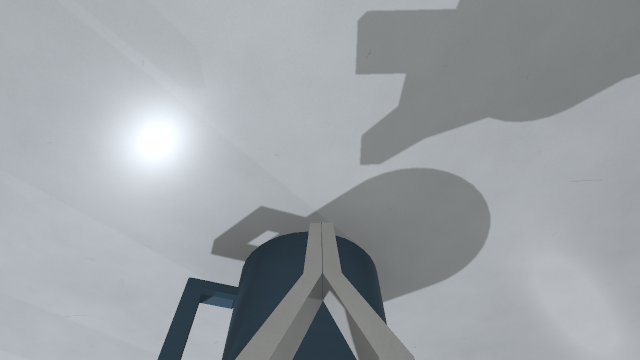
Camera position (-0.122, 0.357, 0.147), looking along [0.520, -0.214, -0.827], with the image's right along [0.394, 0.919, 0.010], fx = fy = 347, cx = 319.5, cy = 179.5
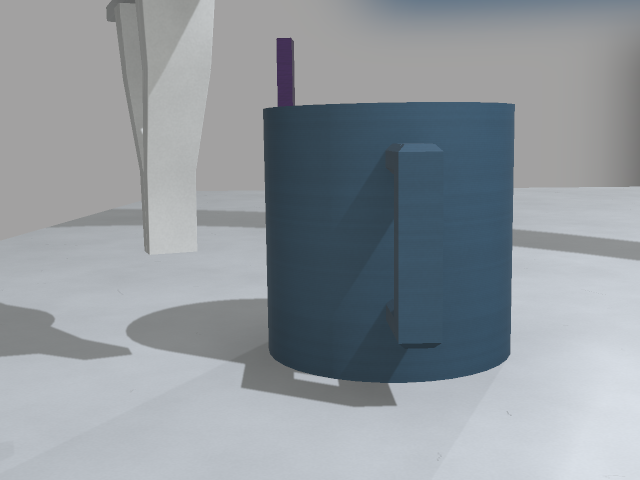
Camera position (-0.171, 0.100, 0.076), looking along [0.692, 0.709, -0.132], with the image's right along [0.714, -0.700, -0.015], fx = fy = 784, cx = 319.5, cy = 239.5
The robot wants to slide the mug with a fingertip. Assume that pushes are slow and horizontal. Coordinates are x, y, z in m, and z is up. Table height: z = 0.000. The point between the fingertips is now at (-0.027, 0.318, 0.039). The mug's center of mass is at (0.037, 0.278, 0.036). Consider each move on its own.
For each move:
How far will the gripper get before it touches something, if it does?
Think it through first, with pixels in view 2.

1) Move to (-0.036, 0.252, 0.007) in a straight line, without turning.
Path of the gripper's tip: (170, 251) to (287, 395)
Height above the table: 0.039 m to 0.007 m
Nothing is in the way.
Answer: All the way

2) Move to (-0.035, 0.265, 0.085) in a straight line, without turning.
Path of the gripper's tip: (170, 251) to (248, 102)
Height above the table: 0.039 m to 0.085 m
Nothing is in the way.
Answer: All the way

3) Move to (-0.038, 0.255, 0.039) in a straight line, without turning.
Path of the gripper's tip: (170, 251) to (270, 278)
Height above the table: 0.039 m to 0.039 m
Nothing is in the way.
Answer: All the way
